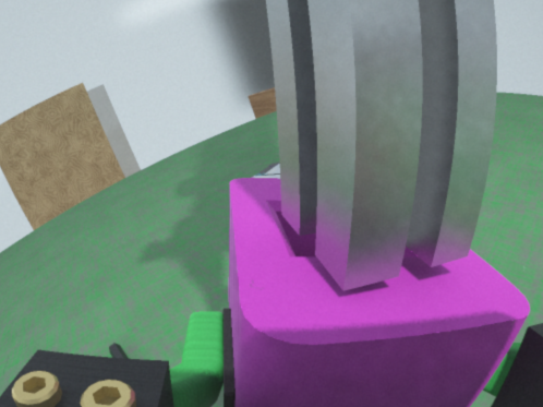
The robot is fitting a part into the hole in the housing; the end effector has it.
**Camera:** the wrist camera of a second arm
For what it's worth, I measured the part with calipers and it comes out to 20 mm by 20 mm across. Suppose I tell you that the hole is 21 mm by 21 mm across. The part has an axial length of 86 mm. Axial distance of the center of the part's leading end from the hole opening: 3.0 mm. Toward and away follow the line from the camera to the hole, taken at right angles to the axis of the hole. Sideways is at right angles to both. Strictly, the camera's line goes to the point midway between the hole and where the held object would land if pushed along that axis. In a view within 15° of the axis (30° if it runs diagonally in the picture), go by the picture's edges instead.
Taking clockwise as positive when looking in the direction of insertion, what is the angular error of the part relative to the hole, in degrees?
-9°
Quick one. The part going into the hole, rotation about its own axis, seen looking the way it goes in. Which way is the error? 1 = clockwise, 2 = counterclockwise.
2
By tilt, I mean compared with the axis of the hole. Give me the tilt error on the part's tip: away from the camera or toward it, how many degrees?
Away from the camera, 6°
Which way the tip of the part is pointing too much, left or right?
It points too much to the right.
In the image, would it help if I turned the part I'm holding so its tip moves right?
No
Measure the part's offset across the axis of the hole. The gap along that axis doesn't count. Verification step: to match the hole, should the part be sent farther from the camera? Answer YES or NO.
YES
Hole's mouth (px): (344,223)
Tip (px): (371,232)
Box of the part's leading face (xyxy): [281, 199, 467, 290]
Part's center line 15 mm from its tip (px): (380,123)
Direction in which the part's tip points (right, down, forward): [0.11, 0.85, 0.52]
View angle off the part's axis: 63°
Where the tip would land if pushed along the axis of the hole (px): (367,252)
